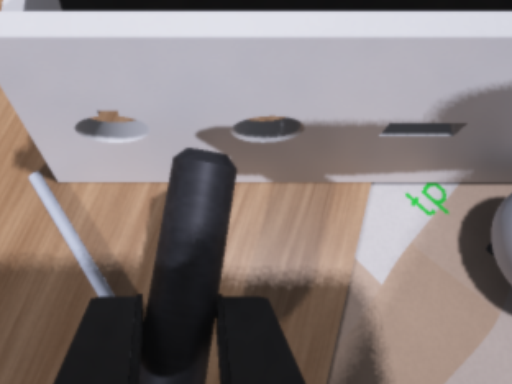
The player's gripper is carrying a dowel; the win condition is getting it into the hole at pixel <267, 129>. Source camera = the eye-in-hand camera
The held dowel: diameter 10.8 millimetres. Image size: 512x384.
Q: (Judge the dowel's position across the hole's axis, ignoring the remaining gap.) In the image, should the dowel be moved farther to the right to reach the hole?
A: Yes

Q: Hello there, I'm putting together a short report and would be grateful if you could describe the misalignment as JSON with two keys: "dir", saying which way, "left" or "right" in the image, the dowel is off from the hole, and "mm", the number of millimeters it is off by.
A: {"dir": "left", "mm": 10.4}

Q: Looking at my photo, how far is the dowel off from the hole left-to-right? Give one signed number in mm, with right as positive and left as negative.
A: -10.4 mm

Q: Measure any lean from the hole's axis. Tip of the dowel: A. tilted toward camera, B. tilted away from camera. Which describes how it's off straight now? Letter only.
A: A

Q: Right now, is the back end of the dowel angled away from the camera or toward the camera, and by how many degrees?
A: Away from the camera, 15 degrees

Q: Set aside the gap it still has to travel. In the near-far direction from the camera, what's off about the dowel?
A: It's too near the camera.

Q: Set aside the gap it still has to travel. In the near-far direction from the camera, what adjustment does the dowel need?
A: Move it farther from the camera.

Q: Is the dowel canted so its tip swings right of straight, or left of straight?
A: Right

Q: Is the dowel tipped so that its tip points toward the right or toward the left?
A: Its tip points toward the right.

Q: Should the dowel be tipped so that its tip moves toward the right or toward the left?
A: Its tip should move toward the left.
